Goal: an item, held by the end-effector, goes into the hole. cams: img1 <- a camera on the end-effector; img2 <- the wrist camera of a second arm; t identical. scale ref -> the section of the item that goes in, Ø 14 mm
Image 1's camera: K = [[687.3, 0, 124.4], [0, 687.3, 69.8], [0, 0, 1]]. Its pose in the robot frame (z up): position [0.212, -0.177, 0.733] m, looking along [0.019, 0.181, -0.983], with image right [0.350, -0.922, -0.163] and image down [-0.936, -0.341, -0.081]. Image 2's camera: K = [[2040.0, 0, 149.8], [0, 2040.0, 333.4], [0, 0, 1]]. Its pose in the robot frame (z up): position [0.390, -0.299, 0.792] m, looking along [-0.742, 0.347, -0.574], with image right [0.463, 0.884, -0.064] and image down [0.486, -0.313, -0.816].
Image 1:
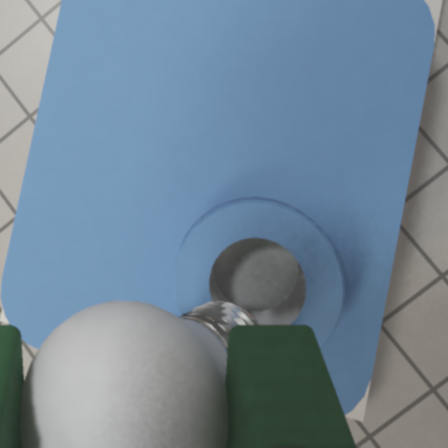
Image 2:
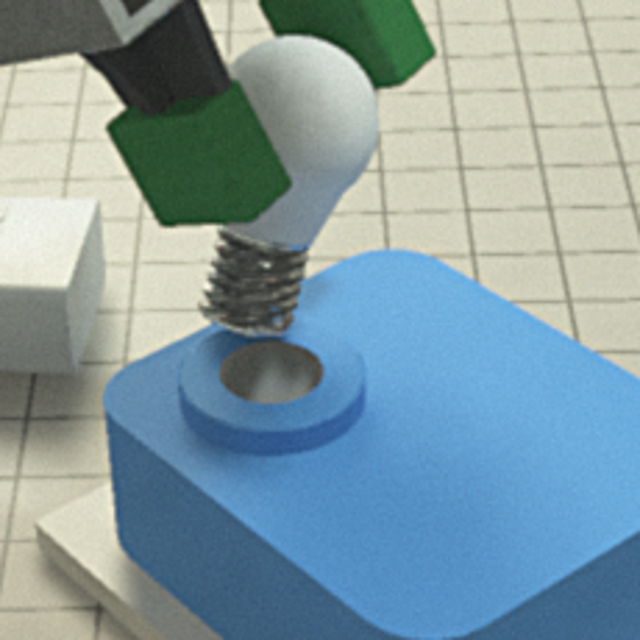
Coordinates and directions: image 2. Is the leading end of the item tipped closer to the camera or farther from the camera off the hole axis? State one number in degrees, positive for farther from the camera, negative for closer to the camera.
-17
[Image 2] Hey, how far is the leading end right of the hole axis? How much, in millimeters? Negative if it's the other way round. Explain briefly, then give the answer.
Leading end at (244, 320), hole at (271, 371)
Gap along the axis ≈ 2.6 mm
Pushed straight in, it lands at (244, 335)
Its miss has a component of 25.2 px left
Scale that way ≈ 7.12 px/mm
Offset = 25.2 / 7.12 = 3.5 mm
Answer: -3.5
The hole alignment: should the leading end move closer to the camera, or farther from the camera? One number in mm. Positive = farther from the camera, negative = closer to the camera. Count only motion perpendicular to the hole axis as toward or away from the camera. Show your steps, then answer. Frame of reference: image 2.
Image 2: leading end at (244, 320), hole at (271, 371)
Image 1: leading end at (227, 347), hole at (257, 286)
Let g be the gap along the axis, d the offset away from image 2's camera, and s the offset to the right in image 2
s ≈ -3.5 mm
In image 2 it looks 7.4 mm out along the axis: 0.81 g + 0.59 d = 7.4
In image 1 it looks -5.4 mm across the axis (right is positive): -0.82 d - 0.57 s = -5.4
Solving: g = 2.6 mm, d = 9.0 mm
Answer: -9.0
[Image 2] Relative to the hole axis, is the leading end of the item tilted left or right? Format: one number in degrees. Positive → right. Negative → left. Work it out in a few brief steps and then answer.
Leading end at (244, 320)
30 mm back along its center line: (294, 117)
If it were straight, that would be at (235, 135)
The difference has a component of 59.6 px right
At about 7.41 px/mm, that's 59.6 / 7.41 = 8.0 mm
Its back end leans asin(8.0 / 30) = 15° that way, so its leading end points left
Answer: -15
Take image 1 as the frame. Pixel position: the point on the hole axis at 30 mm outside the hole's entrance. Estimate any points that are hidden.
(264, 348)
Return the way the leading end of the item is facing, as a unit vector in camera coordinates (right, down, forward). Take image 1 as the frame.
[0.53, 0.09, 0.84]
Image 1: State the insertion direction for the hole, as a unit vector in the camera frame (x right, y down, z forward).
[0.16, 0.08, 0.98]
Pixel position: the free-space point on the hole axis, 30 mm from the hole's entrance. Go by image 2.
(264, 186)
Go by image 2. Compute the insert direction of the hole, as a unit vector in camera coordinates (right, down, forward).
[0.06, 0.82, 0.57]
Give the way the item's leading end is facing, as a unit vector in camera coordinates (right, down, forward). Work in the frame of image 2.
[-0.21, 0.92, 0.32]
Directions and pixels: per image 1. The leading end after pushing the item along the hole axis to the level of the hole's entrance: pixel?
(227, 342)
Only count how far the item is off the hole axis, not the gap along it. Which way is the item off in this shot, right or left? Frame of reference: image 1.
It's off to the left.
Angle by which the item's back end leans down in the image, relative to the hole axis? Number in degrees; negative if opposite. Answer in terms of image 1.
-1
